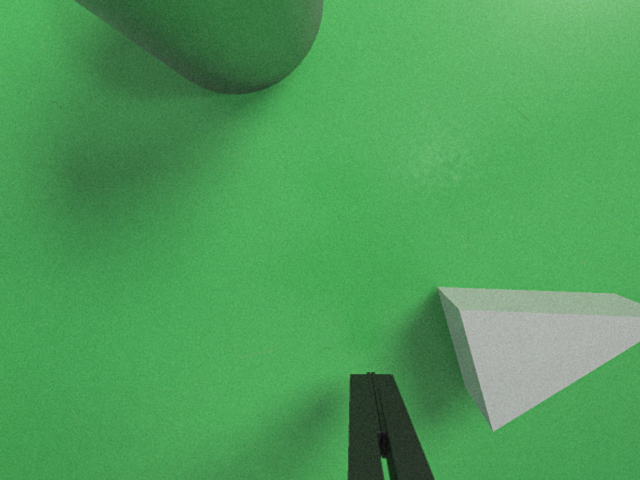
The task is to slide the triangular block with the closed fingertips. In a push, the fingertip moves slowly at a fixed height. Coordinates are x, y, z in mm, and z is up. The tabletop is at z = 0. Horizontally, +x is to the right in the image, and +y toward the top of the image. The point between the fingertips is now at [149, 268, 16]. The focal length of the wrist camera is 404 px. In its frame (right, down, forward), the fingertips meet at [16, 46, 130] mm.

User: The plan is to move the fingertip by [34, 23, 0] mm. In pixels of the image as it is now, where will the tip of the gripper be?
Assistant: [481, 314]

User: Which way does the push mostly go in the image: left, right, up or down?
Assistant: right

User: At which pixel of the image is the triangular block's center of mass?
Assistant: [521, 337]

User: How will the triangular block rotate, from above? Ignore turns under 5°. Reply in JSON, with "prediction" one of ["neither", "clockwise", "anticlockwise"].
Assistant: {"prediction": "clockwise"}
